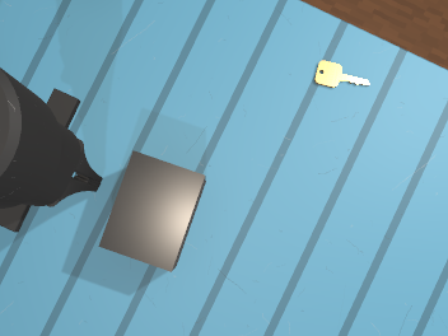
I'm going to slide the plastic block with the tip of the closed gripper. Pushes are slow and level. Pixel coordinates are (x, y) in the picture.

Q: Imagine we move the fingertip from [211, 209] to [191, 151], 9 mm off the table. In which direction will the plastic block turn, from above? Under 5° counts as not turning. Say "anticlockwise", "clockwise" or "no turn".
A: anticlockwise
